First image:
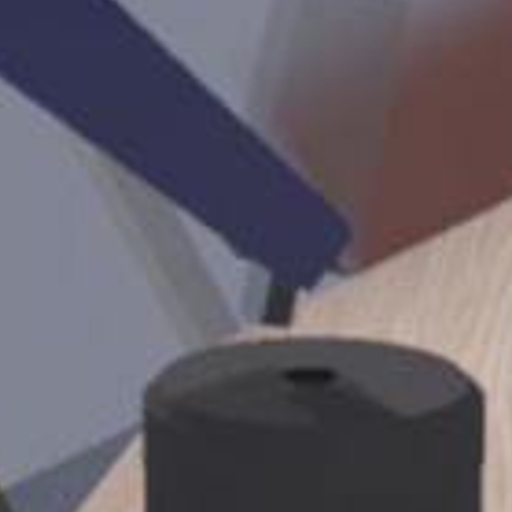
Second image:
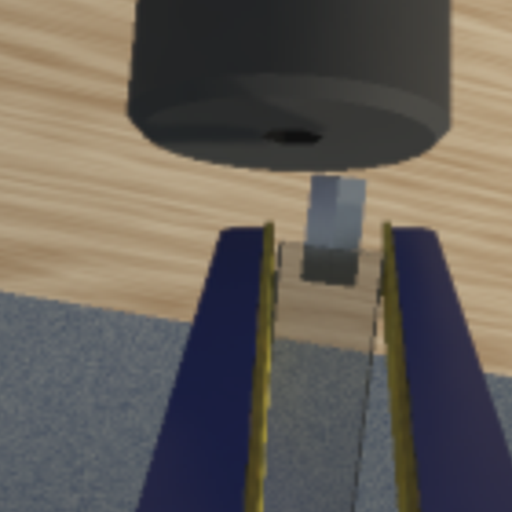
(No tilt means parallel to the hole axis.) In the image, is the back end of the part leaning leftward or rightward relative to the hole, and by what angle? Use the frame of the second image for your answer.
Leftward, 4°

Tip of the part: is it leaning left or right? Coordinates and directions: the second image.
Right.

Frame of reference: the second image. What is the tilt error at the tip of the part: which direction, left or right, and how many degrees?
Right, 4°

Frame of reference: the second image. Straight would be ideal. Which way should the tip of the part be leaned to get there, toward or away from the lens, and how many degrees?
Away from the lens, 12°

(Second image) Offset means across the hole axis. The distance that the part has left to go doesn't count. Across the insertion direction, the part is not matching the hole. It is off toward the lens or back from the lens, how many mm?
Toward the lens, 2.7 mm.

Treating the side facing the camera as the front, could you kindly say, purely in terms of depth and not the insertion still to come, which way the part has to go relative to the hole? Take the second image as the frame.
Toward the back

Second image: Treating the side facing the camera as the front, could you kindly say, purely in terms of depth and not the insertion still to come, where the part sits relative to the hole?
In front of it

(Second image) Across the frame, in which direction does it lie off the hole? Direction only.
right

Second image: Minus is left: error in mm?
4.3 mm

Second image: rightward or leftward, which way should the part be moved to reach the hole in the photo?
leftward
